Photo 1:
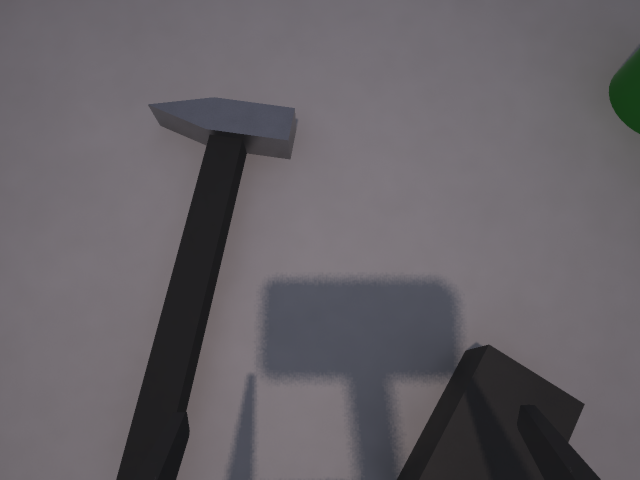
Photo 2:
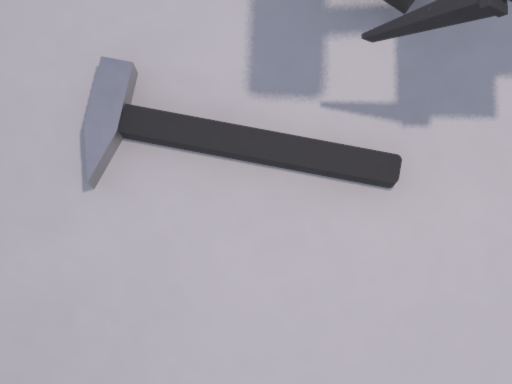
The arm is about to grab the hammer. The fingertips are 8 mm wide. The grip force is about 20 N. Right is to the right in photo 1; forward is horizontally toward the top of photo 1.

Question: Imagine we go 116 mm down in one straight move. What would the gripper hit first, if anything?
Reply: The box
